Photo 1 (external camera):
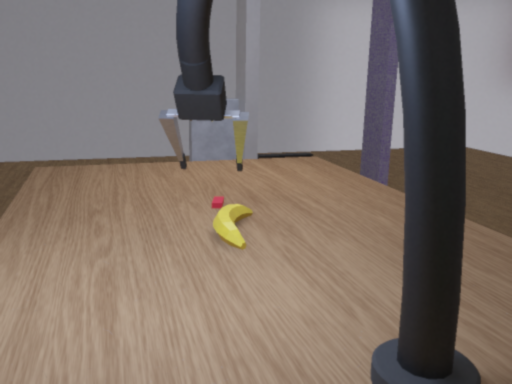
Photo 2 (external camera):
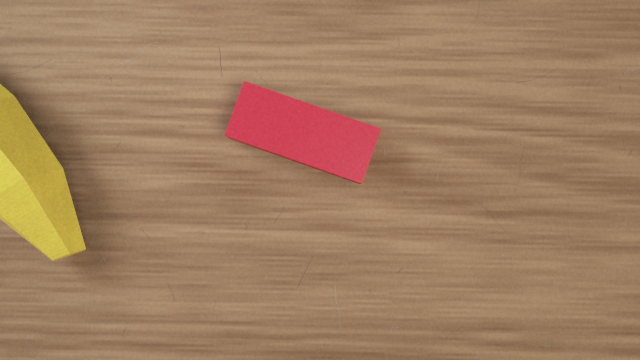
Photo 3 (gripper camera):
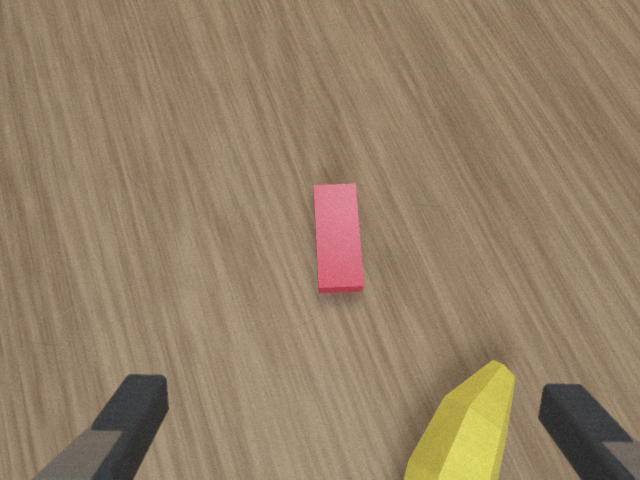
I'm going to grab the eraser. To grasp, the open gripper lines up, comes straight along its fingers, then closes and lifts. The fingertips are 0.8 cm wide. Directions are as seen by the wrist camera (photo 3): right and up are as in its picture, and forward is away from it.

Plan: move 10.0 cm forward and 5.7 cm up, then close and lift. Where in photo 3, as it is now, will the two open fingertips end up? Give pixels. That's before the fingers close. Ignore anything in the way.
(238, 198) and (439, 203)

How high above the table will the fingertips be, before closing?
1.5 cm

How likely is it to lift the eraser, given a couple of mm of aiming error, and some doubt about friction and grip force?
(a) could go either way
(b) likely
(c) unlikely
c

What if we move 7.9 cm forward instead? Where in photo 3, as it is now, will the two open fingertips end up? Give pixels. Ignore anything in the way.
(229, 331) and (451, 336)

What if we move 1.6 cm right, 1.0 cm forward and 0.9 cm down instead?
(240, 412) and (582, 419)
